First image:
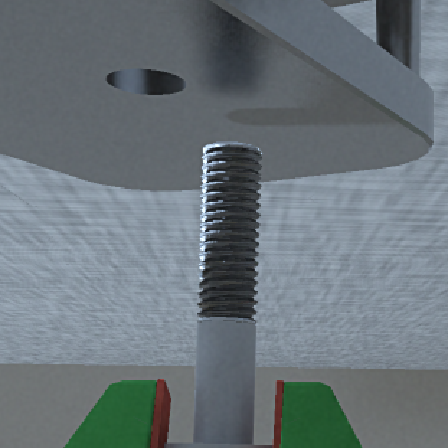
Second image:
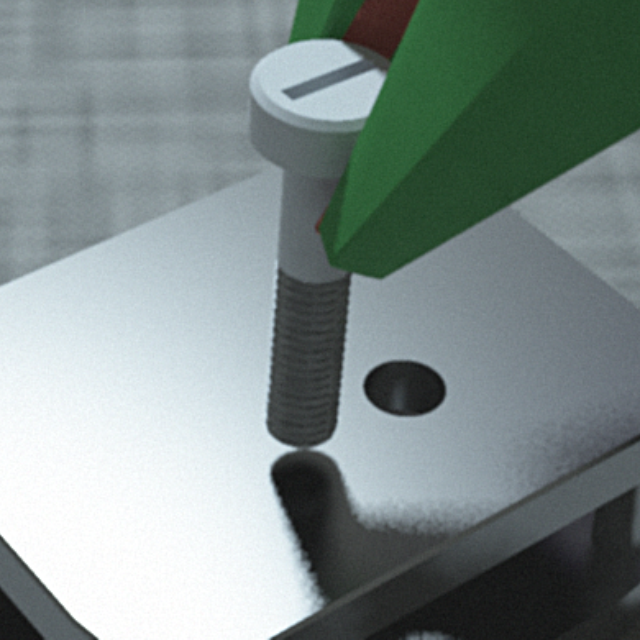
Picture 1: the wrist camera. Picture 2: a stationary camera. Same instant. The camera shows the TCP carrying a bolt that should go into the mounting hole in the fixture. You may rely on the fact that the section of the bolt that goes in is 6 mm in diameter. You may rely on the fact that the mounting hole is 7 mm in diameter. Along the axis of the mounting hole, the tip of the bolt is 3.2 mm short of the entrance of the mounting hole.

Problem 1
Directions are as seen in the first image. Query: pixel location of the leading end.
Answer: [232, 149]

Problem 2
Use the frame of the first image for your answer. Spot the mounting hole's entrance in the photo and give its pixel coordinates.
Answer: [146, 82]

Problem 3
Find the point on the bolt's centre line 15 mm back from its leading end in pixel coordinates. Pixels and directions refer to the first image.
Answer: [227, 301]

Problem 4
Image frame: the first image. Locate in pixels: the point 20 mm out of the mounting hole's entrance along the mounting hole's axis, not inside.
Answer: [144, 307]

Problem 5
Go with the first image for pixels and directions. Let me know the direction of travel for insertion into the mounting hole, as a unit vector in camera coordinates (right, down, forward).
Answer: [0.01, -1.00, 0.01]

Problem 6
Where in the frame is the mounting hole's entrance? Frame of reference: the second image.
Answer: [404, 388]

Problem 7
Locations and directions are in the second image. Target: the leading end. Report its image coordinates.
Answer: [300, 425]

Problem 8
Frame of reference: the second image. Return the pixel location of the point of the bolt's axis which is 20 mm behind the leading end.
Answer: [317, 229]

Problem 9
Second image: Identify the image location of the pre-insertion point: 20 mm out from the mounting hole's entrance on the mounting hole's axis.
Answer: [420, 201]

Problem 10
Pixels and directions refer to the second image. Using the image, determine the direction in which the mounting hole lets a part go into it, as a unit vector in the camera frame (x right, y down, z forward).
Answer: [-0.02, 0.78, 0.62]

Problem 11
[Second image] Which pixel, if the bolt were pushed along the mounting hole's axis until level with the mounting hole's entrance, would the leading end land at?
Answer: [299, 454]

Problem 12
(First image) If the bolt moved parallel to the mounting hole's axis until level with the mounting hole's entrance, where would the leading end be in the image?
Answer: [232, 117]

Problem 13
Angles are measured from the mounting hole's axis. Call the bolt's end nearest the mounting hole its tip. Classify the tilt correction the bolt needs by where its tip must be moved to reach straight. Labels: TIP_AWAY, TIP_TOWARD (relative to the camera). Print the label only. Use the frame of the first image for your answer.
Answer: TIP_TOWARD

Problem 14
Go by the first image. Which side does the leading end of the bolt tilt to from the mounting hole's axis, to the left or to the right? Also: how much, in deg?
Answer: 1 degree right

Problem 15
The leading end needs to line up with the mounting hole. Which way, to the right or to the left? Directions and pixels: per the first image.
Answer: left

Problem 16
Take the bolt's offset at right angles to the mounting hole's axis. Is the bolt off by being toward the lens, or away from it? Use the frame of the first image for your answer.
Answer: Away from the lens, 9 mm.

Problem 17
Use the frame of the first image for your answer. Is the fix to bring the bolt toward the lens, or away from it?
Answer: Toward the lens, 9 mm.

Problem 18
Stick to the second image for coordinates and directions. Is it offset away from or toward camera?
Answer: Toward
